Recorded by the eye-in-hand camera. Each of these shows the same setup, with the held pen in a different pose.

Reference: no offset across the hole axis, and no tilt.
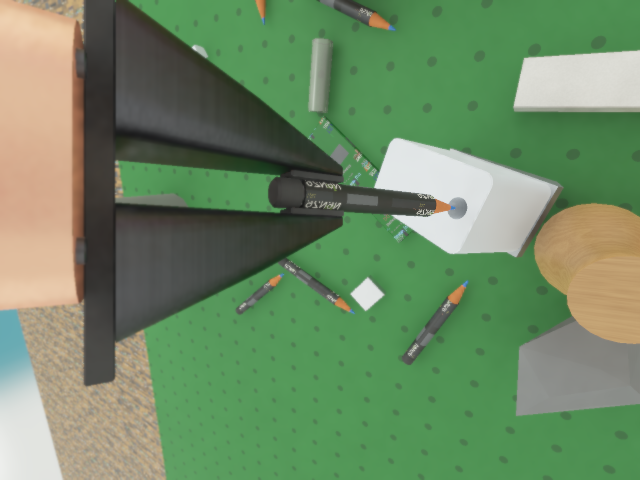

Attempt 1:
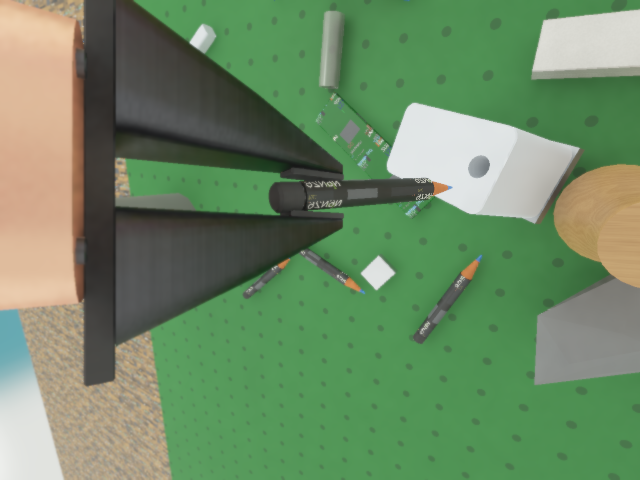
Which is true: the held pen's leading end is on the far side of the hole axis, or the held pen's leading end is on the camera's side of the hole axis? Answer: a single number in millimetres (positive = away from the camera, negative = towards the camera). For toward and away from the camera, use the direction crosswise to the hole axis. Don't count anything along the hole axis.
+5
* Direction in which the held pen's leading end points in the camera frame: [0.83, -0.13, 0.55]
